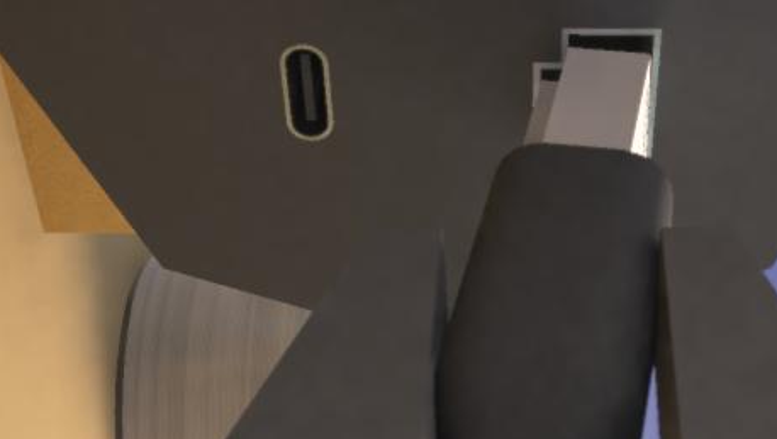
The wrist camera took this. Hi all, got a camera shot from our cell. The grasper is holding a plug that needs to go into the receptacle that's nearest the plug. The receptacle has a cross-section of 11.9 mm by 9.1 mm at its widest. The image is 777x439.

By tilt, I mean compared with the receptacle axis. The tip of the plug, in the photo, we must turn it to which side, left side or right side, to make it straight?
left
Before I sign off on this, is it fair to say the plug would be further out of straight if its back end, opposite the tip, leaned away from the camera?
No
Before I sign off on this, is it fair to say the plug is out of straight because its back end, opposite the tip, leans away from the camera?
No
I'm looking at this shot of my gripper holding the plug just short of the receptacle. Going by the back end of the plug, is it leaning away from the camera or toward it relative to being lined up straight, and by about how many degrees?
Toward the camera, 4°
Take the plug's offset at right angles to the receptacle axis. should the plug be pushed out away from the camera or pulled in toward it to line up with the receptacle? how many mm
pulled in toward the camera, 0.7 mm
